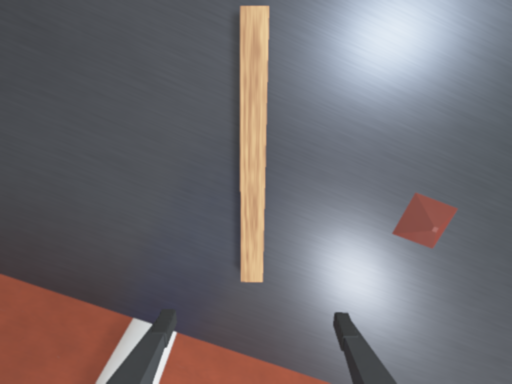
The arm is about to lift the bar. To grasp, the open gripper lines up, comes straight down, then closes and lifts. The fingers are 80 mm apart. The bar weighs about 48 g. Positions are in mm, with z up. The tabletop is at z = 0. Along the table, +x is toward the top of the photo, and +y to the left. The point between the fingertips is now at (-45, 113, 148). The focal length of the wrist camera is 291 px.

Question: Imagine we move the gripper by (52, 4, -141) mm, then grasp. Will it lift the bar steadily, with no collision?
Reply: Yes.
